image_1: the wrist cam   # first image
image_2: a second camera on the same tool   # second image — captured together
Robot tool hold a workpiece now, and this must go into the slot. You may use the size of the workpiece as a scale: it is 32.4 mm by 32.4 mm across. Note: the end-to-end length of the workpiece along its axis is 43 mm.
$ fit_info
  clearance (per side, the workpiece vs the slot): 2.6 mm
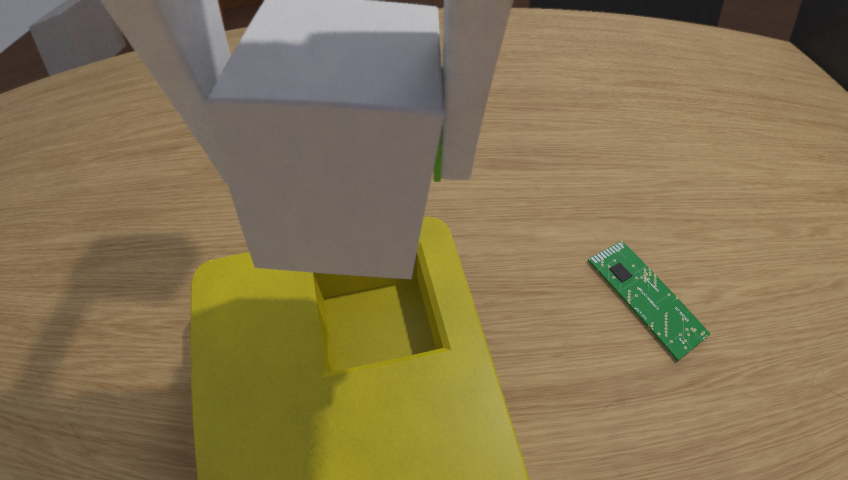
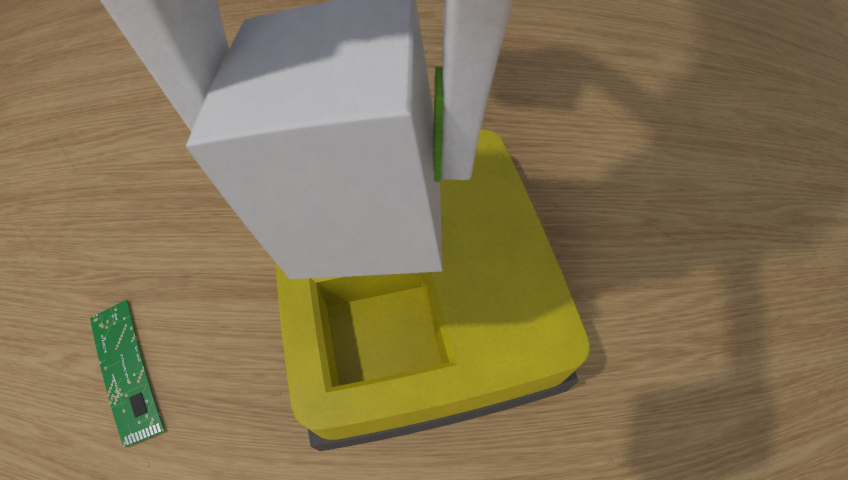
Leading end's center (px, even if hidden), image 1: (340, 212)
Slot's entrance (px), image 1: (373, 305)
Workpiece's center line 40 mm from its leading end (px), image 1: (337, 59)
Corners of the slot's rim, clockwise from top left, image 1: (311, 268), (416, 247), (443, 345), (325, 370)
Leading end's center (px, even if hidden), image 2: (368, 211)
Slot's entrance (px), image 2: (378, 318)
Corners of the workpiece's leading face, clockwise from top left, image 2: (311, 164), (437, 152), (439, 270), (292, 277)
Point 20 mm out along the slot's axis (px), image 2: (372, 292)
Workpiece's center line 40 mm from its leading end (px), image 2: (313, 69)
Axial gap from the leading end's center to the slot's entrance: 55 mm
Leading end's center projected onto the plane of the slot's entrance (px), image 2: (385, 309)
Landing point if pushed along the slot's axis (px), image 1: (366, 315)

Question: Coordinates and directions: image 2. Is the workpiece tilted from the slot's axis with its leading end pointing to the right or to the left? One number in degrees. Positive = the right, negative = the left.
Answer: 7.4

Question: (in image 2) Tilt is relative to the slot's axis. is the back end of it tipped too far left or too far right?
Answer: left

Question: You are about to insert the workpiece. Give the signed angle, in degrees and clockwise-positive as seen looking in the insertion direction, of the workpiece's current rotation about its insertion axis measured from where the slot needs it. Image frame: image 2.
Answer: +13.5°

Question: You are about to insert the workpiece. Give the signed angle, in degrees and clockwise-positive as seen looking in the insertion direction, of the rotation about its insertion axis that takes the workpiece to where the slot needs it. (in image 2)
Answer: -13.5°

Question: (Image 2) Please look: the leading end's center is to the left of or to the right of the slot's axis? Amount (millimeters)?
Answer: Right, 3 mm

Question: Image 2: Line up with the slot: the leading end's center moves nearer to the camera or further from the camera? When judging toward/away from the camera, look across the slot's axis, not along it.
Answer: Nearer

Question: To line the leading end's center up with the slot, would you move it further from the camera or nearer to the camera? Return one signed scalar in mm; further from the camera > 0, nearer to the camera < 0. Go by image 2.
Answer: -3

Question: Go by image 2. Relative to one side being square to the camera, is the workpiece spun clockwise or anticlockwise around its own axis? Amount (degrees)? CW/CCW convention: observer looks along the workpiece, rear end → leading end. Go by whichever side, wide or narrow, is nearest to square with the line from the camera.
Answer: Clockwise, 21.5 degrees
